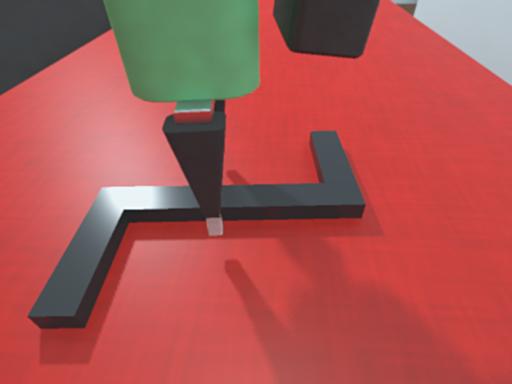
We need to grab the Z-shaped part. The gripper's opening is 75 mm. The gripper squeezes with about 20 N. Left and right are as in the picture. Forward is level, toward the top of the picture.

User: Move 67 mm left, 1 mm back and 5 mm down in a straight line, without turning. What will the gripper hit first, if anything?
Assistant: The Z-shaped part
